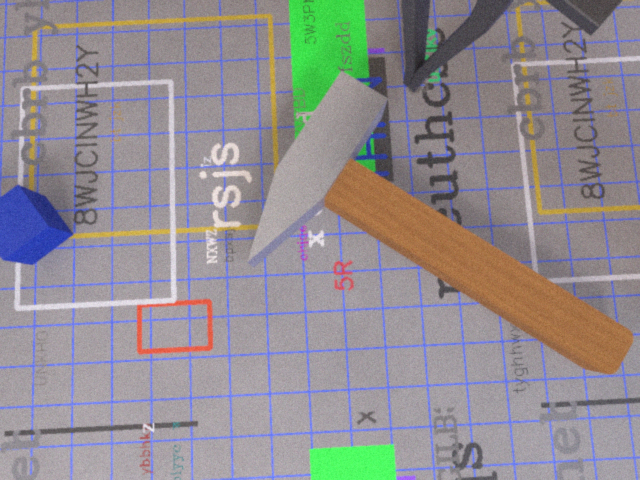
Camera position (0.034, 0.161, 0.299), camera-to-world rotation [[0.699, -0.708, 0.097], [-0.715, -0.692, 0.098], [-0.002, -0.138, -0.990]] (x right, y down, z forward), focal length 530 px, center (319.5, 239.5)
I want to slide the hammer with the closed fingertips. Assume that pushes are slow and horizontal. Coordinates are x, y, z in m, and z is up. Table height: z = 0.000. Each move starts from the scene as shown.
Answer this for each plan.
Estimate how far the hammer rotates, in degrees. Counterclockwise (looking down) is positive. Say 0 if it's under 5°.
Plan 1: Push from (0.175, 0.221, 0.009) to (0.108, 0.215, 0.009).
0
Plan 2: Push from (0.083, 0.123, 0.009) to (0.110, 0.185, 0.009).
35
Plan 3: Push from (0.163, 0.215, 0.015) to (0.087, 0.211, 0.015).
0
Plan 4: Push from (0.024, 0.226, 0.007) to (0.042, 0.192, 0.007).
22
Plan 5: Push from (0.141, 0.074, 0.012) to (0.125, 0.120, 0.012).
0
